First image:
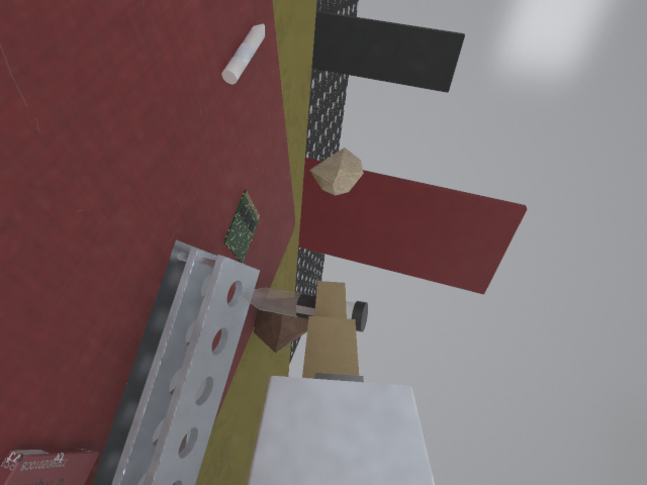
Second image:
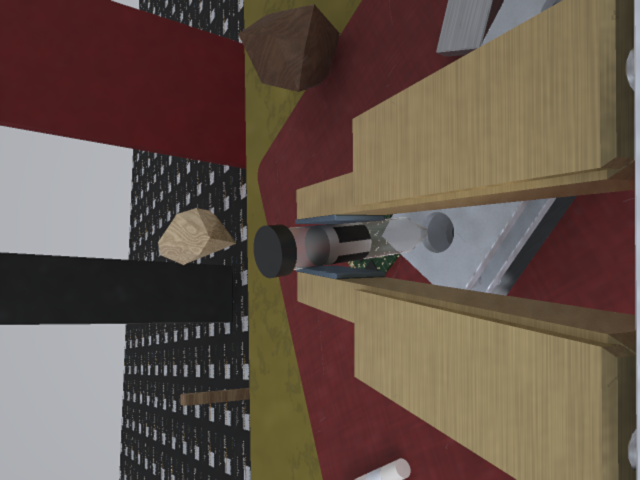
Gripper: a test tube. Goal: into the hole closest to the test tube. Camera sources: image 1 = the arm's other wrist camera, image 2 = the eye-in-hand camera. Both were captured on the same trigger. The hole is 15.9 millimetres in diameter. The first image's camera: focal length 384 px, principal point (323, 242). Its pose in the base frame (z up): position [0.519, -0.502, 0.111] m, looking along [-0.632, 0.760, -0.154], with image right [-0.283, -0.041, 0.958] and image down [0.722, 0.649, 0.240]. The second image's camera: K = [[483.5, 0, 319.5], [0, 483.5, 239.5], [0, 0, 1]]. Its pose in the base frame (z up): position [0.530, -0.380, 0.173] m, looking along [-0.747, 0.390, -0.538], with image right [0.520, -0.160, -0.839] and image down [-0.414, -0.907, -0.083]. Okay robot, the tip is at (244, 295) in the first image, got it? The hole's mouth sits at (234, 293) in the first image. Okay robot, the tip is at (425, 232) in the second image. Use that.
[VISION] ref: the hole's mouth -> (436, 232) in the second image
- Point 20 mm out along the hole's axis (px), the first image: (265, 302)
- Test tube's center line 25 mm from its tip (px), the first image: (284, 302)
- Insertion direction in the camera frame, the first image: [-0.93, -0.21, 0.31]
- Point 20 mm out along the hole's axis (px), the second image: (402, 232)
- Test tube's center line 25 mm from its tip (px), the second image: (378, 238)
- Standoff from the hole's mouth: 6 mm
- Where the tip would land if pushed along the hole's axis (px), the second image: (434, 232)
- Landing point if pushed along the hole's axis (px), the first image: (236, 292)
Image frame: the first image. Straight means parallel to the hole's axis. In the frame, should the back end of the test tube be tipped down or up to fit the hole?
down
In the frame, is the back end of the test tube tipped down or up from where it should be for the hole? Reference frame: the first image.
up
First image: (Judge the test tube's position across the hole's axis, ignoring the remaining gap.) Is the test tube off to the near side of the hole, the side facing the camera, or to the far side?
far
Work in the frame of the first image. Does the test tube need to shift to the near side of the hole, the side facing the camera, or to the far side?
near
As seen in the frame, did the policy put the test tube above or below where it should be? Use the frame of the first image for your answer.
Above
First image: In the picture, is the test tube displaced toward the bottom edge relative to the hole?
No
